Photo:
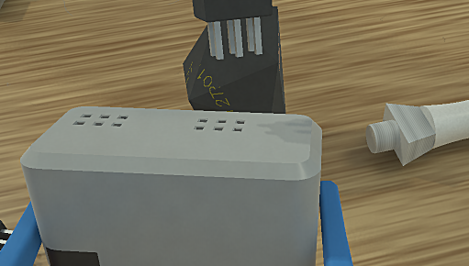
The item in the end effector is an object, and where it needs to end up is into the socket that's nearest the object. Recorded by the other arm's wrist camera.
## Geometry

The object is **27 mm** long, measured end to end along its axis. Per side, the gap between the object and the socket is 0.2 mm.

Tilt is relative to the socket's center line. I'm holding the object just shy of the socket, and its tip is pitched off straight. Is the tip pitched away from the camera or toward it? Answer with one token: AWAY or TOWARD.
TOWARD
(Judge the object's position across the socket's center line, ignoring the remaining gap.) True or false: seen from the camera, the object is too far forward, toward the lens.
False
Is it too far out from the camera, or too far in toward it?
Too far out from the camera, 2.0 mm.
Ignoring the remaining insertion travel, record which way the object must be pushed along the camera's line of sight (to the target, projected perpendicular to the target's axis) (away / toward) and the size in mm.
Toward, 2.0 mm
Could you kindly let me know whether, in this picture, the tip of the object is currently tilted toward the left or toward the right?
The tip is tilted toward the right.
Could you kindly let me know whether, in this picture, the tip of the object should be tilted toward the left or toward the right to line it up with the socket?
The tip should be tilted toward the left.
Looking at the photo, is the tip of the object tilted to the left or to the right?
To the right.
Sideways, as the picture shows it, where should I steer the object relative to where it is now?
Further left
